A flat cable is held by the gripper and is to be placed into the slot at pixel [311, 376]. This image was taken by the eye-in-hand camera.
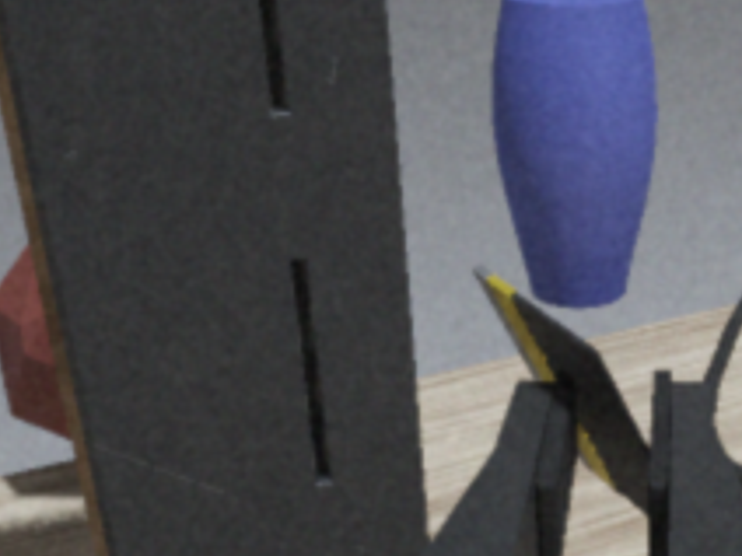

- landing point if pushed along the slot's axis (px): [477, 303]
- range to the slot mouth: 18.5 cm
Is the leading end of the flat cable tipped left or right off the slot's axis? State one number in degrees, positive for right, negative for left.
-6.2
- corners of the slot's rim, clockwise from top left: [291, 262], [304, 260], [330, 481], [318, 483]
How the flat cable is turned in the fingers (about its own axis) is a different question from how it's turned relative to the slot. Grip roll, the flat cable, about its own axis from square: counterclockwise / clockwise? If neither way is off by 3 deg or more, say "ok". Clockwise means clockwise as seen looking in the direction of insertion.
counterclockwise
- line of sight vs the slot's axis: 25.9 deg
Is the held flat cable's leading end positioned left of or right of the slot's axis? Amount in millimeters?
right, 22.0 mm
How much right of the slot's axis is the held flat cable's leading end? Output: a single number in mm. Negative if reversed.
22.0
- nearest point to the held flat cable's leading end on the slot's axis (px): [351, 451]
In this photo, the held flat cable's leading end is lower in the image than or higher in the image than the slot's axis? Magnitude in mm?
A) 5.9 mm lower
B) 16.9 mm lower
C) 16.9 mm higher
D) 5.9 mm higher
D
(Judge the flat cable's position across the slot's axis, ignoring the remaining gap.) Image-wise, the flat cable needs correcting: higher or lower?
Lower
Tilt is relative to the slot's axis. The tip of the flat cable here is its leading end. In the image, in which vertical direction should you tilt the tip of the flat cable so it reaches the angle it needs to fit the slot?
Up
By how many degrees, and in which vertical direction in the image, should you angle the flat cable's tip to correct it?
1.9° up
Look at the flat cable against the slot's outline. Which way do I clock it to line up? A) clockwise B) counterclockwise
A
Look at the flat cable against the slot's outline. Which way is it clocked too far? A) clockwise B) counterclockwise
B
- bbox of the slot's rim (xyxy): [291, 260, 330, 483]
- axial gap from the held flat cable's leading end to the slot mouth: 21.4 mm
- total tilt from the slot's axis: 6.5 deg
